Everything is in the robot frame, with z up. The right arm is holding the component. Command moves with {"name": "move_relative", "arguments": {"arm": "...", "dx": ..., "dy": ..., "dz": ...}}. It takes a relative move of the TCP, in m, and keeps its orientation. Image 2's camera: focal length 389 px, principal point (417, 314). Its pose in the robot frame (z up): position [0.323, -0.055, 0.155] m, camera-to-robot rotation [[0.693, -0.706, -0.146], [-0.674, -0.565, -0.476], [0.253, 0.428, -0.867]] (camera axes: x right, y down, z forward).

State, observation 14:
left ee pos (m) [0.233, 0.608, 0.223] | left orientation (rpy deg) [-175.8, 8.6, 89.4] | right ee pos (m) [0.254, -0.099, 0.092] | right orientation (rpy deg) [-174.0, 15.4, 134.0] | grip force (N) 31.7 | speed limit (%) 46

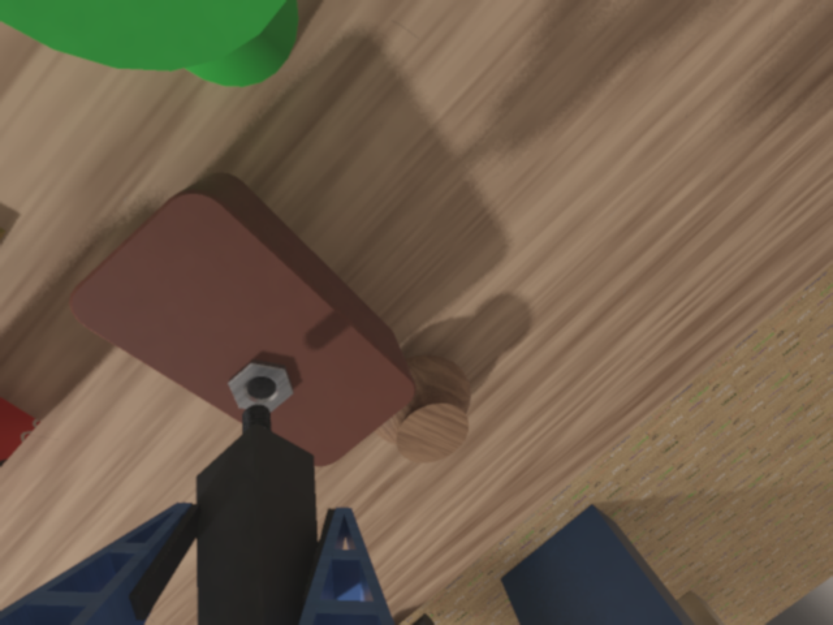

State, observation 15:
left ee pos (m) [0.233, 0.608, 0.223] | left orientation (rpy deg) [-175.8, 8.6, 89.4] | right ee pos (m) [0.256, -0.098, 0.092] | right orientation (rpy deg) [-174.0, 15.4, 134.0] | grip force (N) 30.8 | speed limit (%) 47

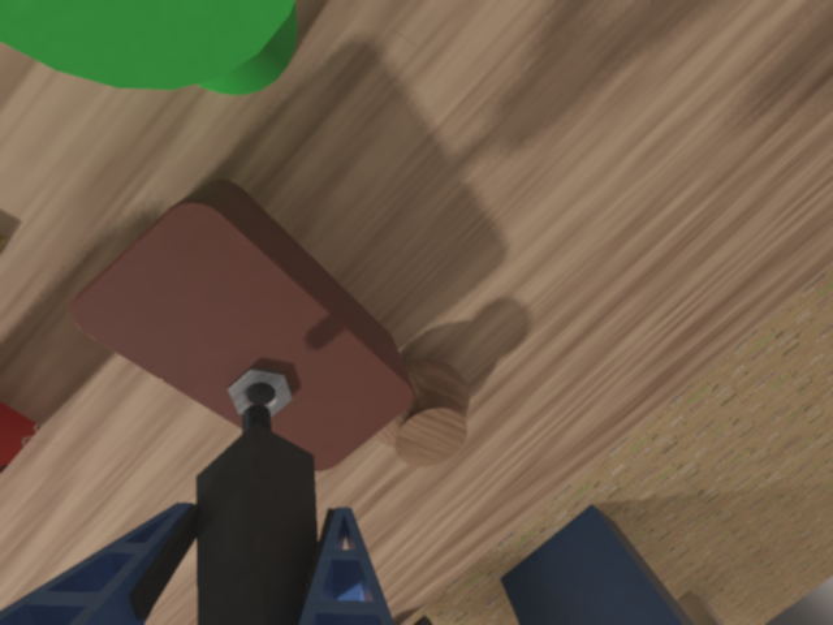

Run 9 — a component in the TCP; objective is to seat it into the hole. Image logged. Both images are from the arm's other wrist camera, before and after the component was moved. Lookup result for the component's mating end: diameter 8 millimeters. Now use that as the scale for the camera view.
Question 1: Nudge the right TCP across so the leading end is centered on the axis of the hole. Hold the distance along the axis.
{"name": "move_relative", "arguments": {"arm": "right", "dx": -0.001, "dy": -0.001, "dz": 0.000}}
